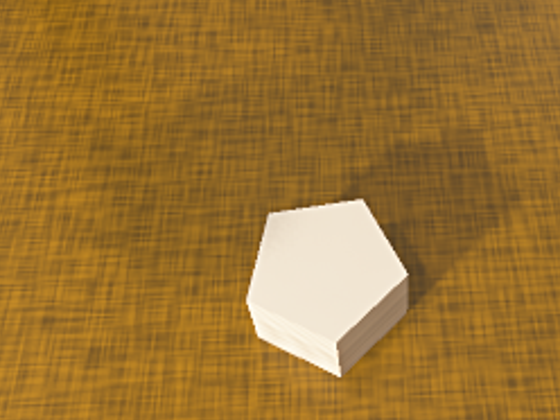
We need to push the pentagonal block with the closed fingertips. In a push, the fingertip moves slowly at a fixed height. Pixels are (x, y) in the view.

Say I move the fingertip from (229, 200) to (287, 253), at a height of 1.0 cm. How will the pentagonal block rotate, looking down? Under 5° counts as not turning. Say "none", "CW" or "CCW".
none
